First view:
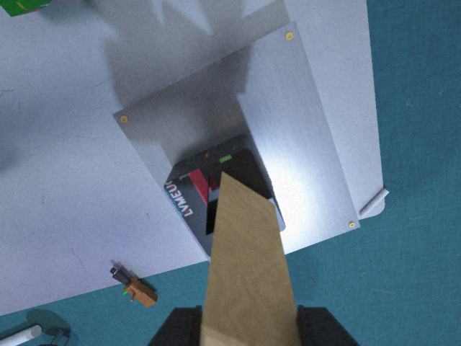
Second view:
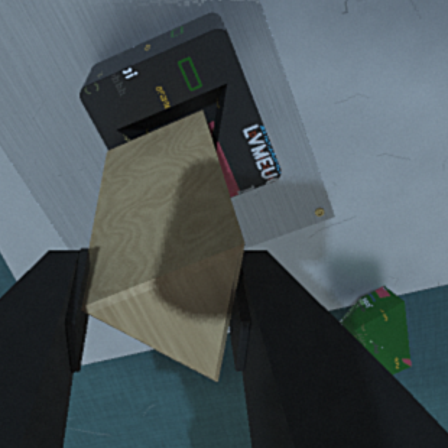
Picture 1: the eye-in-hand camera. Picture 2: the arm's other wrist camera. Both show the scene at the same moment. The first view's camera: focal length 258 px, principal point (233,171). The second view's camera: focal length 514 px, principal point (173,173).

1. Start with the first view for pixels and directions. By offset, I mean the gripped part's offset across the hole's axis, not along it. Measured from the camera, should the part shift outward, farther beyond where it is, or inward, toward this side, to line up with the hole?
Outward

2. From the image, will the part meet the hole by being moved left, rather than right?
Yes

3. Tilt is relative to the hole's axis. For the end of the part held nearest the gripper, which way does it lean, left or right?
left

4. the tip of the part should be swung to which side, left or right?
left

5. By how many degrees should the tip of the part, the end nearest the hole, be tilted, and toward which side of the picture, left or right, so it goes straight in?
2.6° to the left

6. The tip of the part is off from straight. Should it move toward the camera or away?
away

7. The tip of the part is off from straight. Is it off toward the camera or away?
toward
